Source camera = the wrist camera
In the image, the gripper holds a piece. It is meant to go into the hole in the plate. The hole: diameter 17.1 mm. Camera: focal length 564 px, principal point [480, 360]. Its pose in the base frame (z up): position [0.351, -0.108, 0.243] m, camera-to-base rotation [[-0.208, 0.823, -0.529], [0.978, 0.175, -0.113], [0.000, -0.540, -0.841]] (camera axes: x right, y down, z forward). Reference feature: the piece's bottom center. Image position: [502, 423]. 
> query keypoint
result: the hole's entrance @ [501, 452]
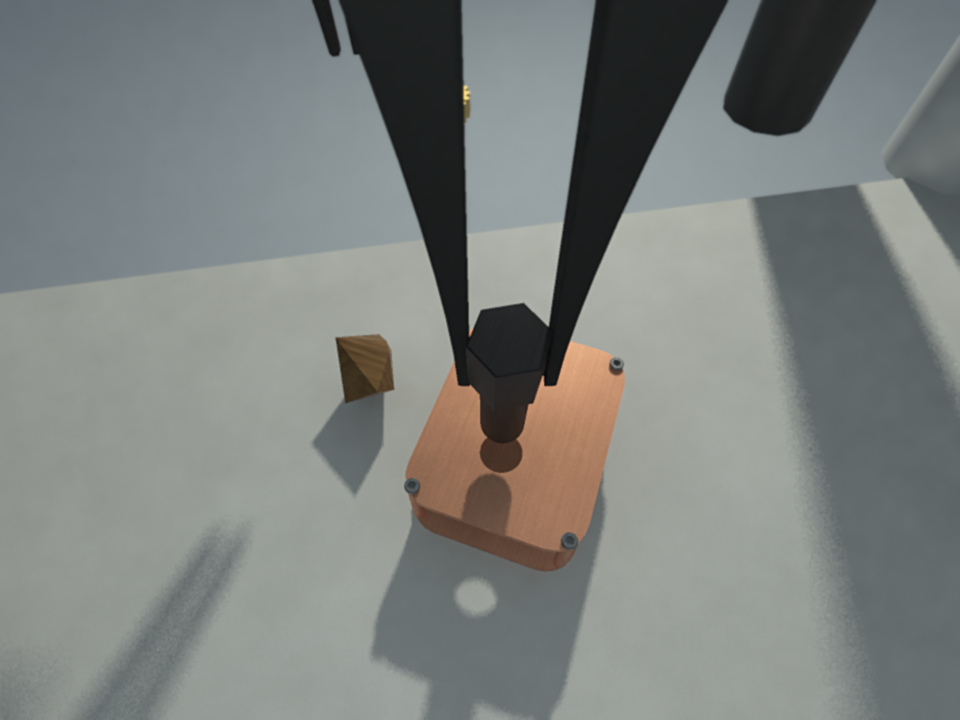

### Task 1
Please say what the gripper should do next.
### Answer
Tilt the piece's tail end 7° to the far side, pivoting on its bottom. Move the piece 6.0 mm to the near side. Then guide it straight in.
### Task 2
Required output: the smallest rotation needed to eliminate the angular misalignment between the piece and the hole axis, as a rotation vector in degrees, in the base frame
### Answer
[1, -7, 0]
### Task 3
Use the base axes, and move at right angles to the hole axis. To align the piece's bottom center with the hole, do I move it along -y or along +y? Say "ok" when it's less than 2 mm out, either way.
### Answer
ok
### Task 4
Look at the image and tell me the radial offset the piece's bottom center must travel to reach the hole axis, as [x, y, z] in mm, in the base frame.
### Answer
[5.9, 1.2, 0.0]
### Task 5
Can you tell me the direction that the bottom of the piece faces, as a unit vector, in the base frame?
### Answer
[-0.13, -0.02, -0.99]
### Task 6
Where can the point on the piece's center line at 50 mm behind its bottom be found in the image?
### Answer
[507, 369]
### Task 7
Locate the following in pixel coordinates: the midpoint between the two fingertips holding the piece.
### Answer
[506, 378]
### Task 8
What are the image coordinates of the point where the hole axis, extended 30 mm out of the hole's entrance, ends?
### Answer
[503, 418]
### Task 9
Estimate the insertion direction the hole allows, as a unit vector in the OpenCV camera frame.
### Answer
[0.00, 0.54, 0.84]
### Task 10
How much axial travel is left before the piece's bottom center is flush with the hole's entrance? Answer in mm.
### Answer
13.6 mm
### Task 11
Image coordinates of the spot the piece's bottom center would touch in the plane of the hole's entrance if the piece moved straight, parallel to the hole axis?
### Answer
[501, 438]
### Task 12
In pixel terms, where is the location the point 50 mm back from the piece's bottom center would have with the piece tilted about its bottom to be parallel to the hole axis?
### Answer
[507, 351]
